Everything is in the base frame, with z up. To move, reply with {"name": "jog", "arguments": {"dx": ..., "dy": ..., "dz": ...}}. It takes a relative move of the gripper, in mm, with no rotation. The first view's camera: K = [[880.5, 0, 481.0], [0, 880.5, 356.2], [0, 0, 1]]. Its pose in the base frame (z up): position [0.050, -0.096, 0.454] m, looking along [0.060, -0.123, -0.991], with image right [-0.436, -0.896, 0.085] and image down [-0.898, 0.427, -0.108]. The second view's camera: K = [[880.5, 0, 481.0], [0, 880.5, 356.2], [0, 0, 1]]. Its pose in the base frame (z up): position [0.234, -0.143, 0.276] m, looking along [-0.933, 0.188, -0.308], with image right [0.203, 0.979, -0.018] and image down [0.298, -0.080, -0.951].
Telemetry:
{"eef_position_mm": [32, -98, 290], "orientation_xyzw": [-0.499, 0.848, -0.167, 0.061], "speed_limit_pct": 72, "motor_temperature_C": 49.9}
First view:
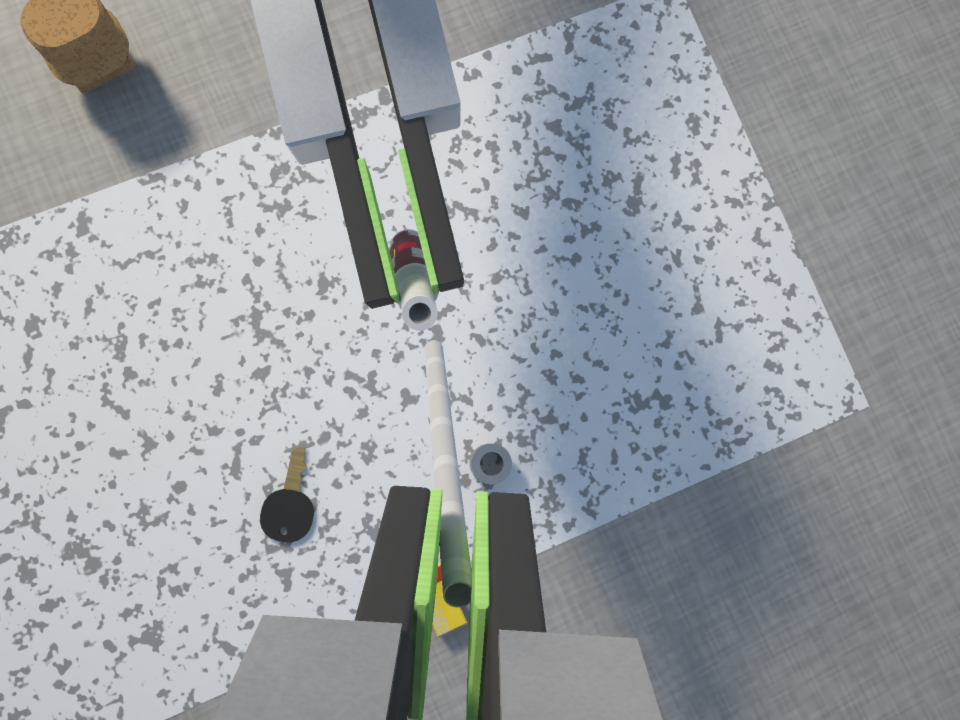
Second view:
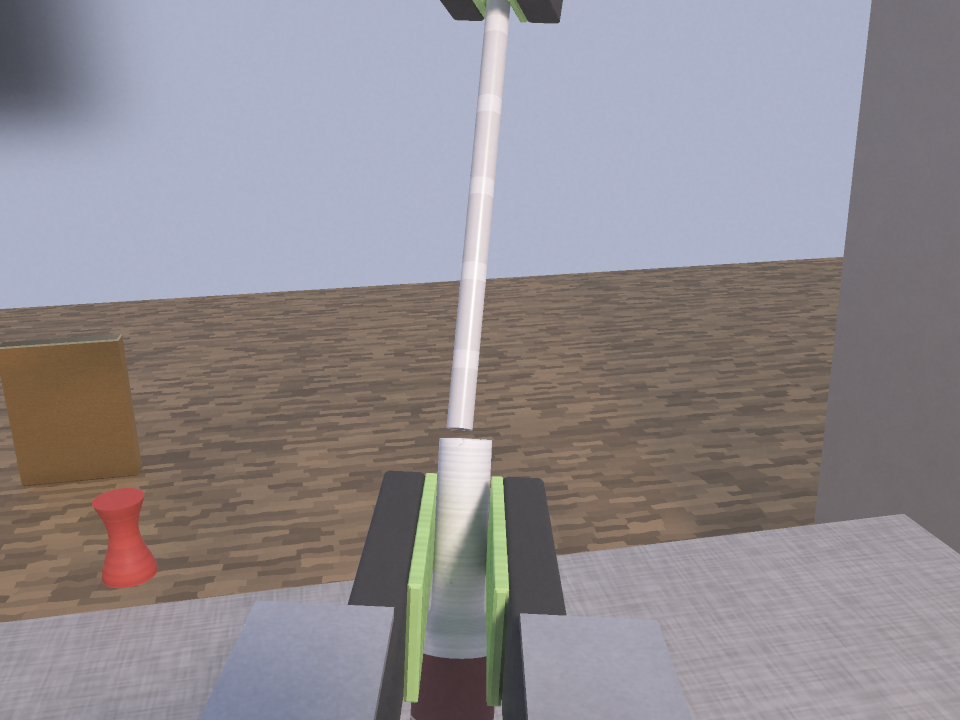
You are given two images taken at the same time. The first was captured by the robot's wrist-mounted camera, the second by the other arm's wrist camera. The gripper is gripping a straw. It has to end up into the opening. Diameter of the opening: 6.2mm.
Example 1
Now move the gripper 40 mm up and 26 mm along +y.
{"name": "jog", "arguments": {"dx": 0, "dy": 26, "dz": 40}}
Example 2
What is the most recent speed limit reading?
72%
